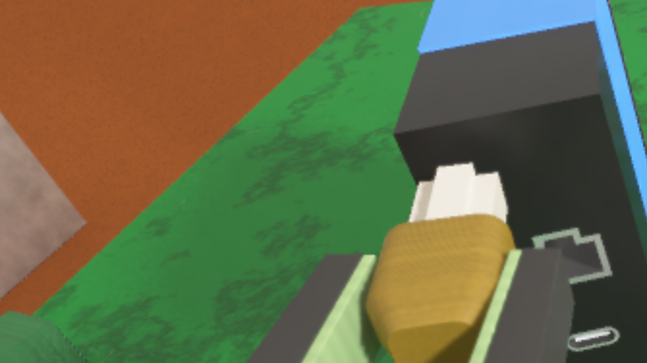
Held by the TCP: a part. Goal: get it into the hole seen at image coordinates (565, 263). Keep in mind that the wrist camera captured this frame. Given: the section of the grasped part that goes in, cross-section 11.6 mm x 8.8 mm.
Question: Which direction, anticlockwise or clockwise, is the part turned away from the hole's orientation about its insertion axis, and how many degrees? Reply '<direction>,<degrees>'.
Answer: clockwise,5

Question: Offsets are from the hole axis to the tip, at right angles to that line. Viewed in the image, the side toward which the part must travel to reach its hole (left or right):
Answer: Right

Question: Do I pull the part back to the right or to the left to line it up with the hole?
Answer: right

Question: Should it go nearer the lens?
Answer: No
